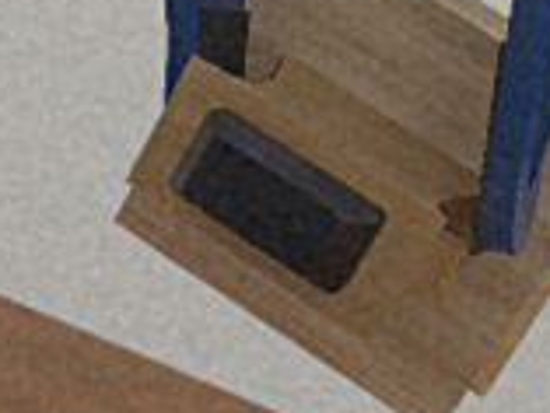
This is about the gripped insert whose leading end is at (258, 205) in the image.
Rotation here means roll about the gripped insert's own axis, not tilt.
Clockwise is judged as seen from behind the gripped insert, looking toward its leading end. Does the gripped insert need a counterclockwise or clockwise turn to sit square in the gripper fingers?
Clockwise
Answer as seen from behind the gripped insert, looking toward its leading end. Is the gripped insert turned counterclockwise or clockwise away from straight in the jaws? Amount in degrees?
Counterclockwise, 24 degrees
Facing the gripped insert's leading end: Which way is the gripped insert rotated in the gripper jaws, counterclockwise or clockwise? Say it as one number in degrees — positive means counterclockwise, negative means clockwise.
-24
